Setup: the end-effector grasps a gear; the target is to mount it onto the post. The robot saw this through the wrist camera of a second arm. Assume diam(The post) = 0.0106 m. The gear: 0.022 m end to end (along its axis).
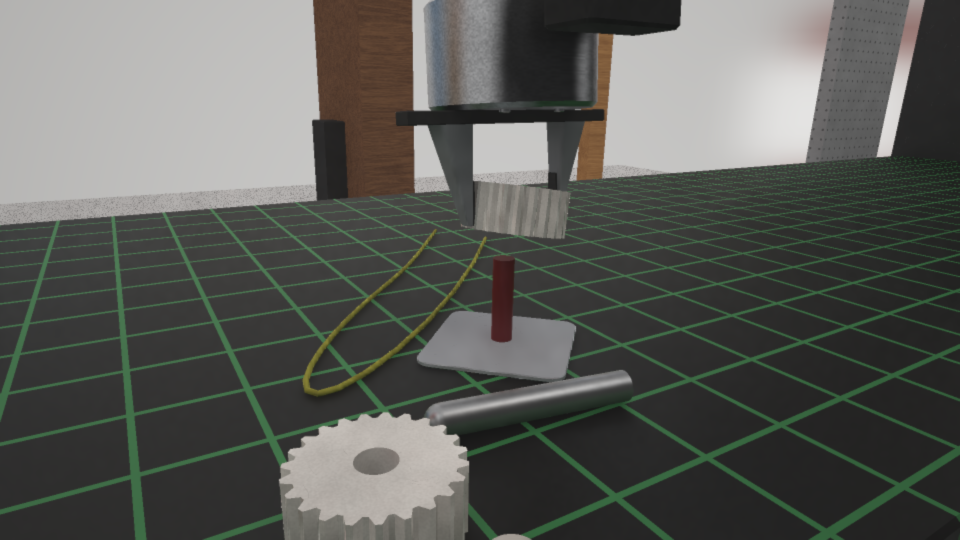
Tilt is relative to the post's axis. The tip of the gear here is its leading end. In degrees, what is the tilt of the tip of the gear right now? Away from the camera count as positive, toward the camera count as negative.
-10°

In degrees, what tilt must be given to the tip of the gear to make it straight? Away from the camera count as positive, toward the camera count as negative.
+10°

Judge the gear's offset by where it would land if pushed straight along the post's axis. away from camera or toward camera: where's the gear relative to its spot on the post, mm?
away from camera, 10.5 mm

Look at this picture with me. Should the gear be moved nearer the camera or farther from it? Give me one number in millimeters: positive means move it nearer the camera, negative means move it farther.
+10.5 mm
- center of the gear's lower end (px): (512, 231)
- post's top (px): (504, 258)
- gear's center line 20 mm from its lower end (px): (517, 191)
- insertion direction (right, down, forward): [-0.02, 0.96, 0.29]

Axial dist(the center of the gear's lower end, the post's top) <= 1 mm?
no
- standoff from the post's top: 10.6 mm
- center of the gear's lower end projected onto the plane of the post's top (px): (511, 252)
